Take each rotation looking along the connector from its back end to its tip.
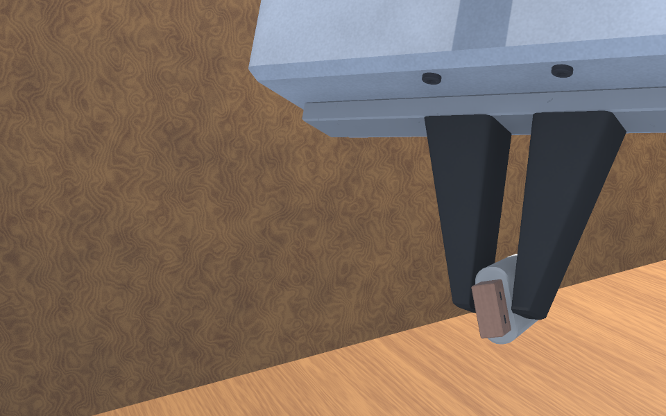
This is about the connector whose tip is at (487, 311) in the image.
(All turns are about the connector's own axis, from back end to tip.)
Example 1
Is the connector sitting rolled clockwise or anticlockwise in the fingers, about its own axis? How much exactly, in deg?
clockwise, 11 deg
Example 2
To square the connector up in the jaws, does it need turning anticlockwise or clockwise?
anticlockwise
